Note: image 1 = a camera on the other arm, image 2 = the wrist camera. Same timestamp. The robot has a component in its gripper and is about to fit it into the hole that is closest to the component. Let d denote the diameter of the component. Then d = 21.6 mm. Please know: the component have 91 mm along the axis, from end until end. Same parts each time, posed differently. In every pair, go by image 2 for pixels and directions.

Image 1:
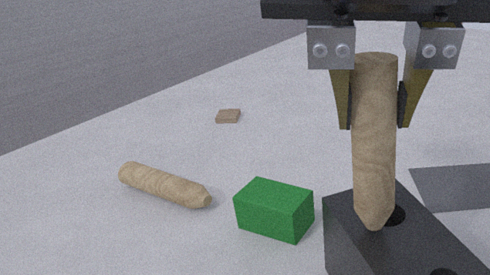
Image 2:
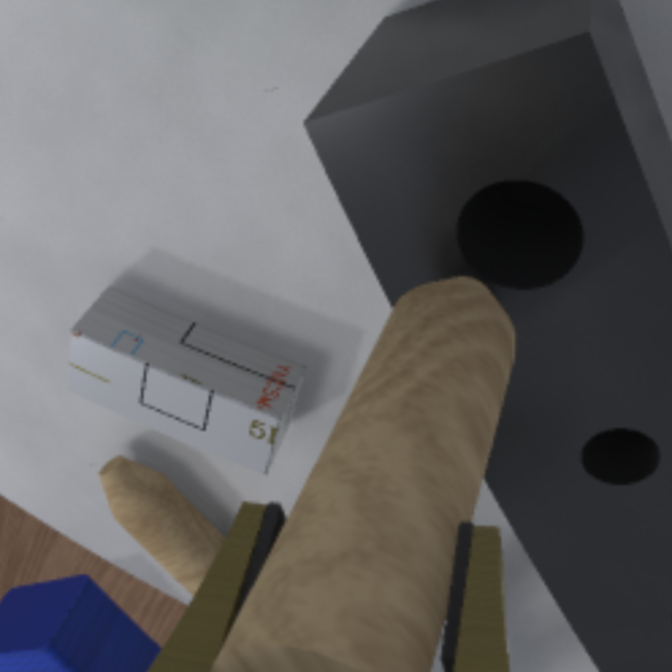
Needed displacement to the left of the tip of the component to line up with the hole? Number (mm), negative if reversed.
-6.6
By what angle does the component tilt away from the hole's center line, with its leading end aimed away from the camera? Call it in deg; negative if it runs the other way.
2
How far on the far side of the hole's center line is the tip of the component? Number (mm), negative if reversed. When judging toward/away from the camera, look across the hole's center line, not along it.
13.7
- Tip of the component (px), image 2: [465, 300]
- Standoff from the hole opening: 3.0 mm

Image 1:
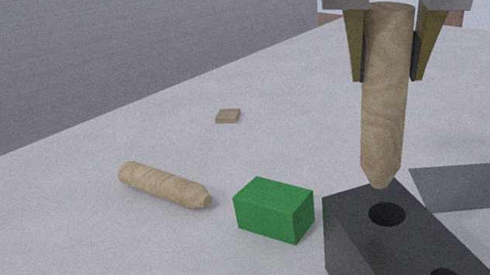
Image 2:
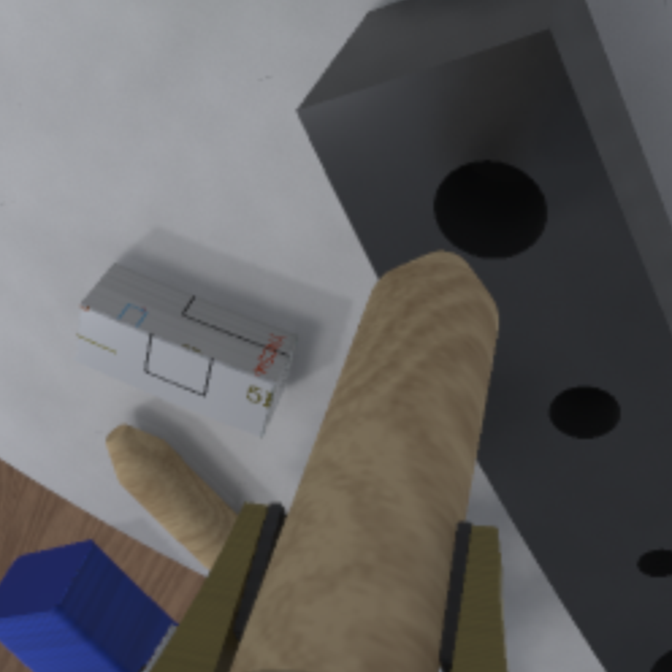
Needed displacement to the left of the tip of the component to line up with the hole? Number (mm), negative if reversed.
-5.3
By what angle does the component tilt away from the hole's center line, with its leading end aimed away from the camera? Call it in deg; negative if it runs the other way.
-1
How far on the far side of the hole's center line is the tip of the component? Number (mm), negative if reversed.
1.9
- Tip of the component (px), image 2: [444, 273]
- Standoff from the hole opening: 22.5 mm

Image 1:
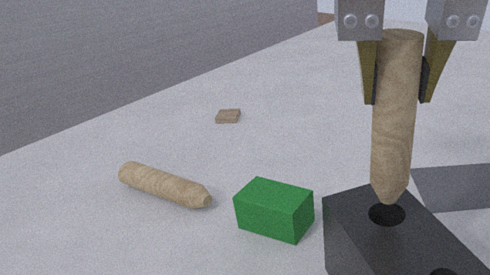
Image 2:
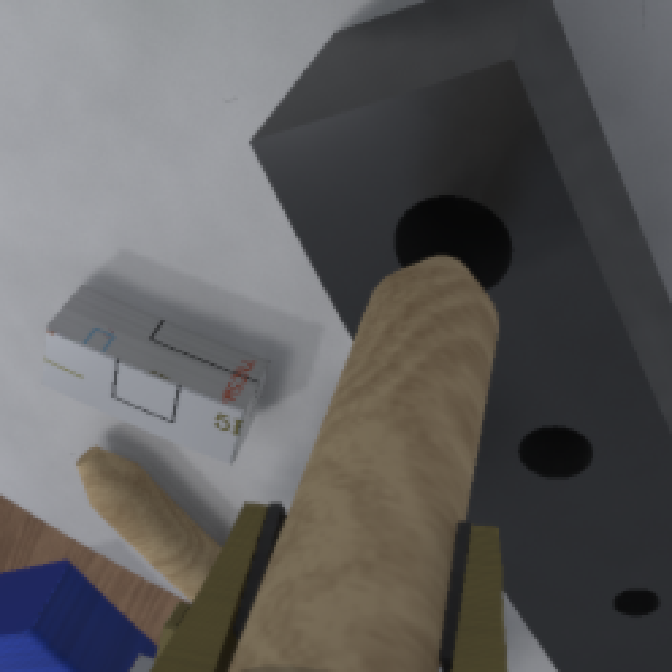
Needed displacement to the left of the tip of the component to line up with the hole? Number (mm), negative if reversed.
0.0
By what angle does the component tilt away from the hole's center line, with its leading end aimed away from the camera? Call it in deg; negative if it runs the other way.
0
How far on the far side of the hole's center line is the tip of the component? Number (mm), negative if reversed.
0.0
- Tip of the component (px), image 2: [444, 278]
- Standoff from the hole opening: 10.9 mm
